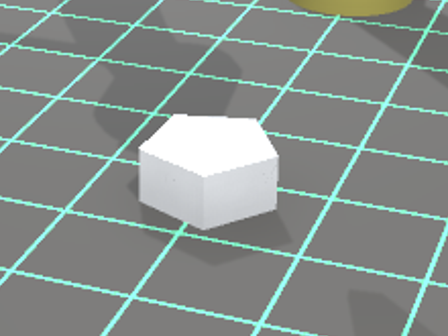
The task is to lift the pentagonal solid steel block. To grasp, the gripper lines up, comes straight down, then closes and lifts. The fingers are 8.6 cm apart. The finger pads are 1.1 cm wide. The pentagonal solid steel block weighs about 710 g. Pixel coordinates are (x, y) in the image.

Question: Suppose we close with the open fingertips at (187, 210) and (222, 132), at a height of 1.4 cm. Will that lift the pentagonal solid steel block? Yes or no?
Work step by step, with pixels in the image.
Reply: Way in: clear.
The fingers overlap it by 1.6 cm from their tips.
Width at the pads: 6.4 cm
Once gripped, the pads press on it about 10° from head-on.
Weight: about 710 g
Center of mass: (209, 168), 0.3 cm horizontally from the middle of where it's gripped
The pads can hold that.
Answer: Yes
